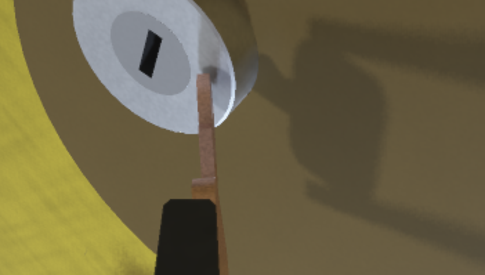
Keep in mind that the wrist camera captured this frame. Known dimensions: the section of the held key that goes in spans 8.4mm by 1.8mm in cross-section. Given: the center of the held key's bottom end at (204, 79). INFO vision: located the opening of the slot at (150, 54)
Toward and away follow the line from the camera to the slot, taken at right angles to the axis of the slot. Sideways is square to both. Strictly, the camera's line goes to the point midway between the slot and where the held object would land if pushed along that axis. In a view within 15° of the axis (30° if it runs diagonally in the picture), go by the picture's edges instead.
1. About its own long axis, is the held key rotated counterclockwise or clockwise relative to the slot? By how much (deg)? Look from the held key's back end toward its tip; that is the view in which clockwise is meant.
Counterclockwise, 18°
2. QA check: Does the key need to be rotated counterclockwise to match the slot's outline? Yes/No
No
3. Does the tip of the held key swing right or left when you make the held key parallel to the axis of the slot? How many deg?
Right, 33°
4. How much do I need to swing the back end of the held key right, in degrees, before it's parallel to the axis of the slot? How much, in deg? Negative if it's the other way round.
-33
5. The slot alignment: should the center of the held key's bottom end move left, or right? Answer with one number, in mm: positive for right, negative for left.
-8.0
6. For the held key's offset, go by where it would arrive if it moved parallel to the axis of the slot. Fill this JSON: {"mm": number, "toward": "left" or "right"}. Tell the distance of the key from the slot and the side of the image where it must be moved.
{"mm": 8.0, "toward": "left"}
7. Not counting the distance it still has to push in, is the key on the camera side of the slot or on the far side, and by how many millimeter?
On the camera side, 6.0 mm.
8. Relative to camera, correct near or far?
Far
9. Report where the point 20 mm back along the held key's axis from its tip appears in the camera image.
(209, 194)
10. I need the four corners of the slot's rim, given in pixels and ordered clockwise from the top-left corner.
(148, 28), (162, 38), (151, 78), (138, 69)
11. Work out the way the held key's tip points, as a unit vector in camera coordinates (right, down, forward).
[-0.05, -0.87, 0.48]
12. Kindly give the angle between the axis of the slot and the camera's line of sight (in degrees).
52°
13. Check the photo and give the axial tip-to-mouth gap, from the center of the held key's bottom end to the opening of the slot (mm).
0.9 mm
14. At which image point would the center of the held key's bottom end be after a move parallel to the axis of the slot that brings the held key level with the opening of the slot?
(207, 75)
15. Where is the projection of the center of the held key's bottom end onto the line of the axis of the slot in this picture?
(146, 57)
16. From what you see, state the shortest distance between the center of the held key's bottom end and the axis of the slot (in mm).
10.0 mm
